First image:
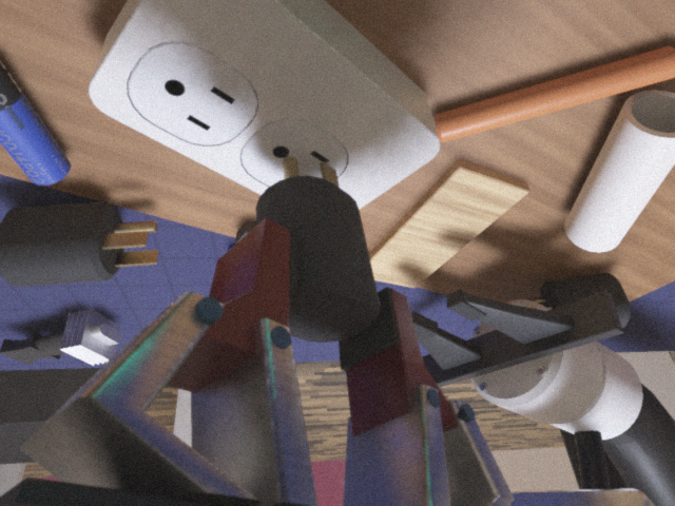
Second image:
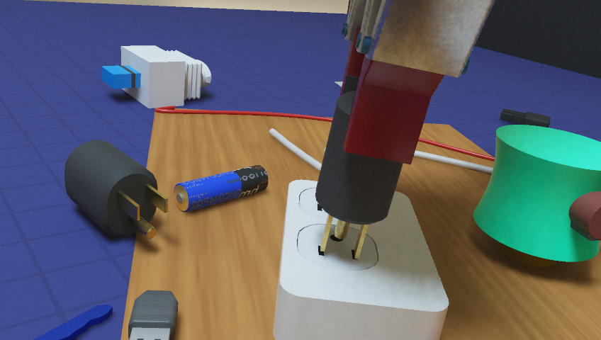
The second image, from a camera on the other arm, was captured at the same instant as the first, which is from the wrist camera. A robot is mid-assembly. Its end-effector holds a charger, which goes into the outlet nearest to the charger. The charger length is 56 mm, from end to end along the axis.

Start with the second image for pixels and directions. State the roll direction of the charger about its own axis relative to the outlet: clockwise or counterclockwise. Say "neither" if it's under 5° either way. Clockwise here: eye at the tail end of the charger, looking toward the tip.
neither

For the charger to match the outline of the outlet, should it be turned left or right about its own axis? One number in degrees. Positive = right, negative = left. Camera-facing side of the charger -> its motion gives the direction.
+3

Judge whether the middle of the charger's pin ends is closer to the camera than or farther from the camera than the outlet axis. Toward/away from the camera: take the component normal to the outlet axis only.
closer

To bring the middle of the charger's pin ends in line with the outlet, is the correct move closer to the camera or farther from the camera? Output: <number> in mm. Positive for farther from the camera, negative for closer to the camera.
+3.0

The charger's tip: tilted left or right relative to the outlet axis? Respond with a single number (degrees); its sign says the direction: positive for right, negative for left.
-5

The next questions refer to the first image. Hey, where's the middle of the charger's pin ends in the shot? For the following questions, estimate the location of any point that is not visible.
[303, 169]

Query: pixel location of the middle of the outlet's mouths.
[295, 160]

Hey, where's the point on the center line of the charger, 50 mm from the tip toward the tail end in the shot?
[320, 300]

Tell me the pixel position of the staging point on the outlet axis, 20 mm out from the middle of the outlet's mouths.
[296, 208]

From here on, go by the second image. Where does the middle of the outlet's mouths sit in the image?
[337, 245]

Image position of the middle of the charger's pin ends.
[339, 244]

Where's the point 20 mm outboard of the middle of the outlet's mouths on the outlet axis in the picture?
[345, 198]

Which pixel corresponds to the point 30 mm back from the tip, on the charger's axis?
[358, 172]

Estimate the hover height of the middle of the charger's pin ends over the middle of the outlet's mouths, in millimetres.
2.4 mm

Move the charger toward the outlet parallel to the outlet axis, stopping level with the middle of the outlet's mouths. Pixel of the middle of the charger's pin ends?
[338, 249]

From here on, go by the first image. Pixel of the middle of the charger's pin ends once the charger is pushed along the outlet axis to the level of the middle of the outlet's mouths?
[302, 164]

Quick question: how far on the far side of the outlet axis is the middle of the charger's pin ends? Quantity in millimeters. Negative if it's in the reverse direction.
+1.8

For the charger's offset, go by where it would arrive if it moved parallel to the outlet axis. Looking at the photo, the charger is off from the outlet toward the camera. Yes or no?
No
